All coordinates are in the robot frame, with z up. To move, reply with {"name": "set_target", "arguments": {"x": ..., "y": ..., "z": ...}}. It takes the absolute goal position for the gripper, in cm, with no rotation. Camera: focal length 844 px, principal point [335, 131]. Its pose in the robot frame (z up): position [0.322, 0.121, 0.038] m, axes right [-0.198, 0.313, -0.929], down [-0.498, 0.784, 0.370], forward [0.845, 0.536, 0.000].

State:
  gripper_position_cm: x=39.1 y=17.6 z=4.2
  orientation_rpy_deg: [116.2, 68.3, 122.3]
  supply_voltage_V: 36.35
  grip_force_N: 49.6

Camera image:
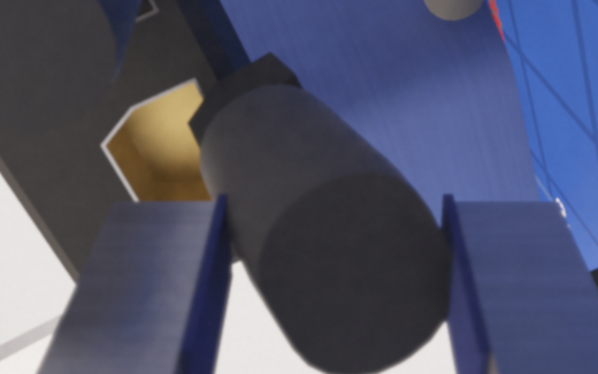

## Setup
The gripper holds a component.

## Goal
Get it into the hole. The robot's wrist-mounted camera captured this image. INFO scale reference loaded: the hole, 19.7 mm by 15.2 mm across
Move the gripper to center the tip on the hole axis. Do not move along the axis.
{"name": "set_target", "arguments": {"x": 39.1, "y": 17.7, "z": 5.4}}
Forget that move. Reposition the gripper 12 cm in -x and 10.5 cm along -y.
{"name": "set_target", "arguments": {"x": 27.1, "y": 7.1, "z": 4.2}}
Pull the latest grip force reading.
49.6 N
